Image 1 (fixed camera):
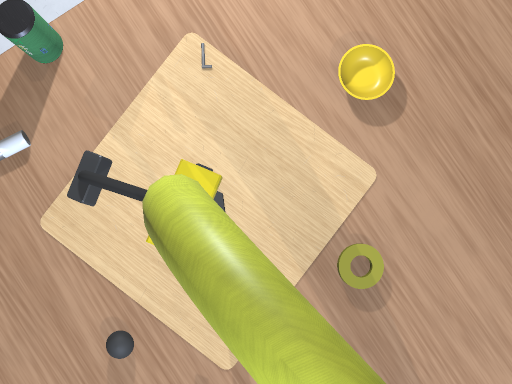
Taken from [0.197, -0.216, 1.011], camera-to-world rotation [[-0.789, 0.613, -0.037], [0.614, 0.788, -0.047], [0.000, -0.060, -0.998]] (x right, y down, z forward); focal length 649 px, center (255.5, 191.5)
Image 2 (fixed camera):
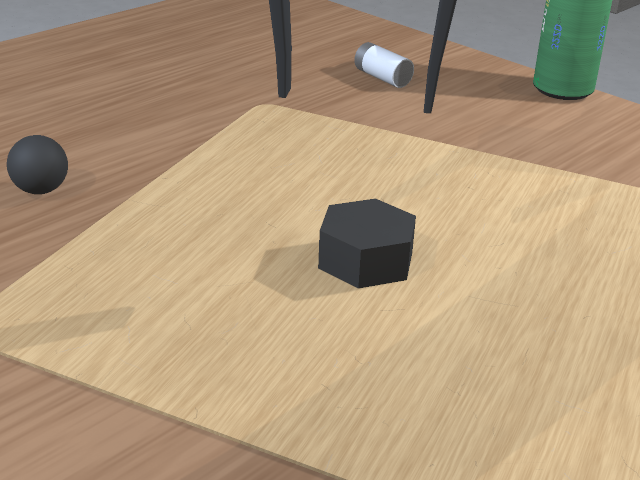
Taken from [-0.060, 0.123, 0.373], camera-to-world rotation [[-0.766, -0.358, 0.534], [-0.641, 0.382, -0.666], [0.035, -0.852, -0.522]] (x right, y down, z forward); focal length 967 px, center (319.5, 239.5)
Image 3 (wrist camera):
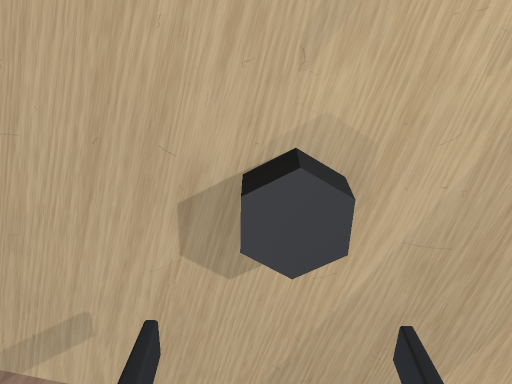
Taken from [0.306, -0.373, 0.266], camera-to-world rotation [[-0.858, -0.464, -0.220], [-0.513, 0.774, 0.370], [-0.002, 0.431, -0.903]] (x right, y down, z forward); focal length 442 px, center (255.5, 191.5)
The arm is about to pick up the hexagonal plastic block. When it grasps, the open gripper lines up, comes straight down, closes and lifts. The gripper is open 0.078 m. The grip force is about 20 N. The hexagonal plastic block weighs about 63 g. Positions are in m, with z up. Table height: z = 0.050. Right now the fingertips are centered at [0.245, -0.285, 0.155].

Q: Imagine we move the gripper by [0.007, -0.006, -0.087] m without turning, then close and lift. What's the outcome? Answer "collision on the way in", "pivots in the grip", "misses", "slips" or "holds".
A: collision on the way in

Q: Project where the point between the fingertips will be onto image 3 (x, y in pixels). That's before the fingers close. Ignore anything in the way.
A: [264, 199]

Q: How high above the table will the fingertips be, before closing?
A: 0.019 m

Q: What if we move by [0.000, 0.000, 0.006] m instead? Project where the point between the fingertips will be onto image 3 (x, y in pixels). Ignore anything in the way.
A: [278, 355]

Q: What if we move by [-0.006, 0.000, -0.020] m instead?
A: [290, 308]

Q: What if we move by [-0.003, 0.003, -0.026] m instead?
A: [277, 300]

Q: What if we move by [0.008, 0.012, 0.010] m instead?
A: [237, 378]

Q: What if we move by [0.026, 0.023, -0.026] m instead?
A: [186, 303]

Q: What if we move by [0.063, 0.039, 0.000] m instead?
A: [53, 342]

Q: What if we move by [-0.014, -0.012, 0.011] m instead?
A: [341, 359]
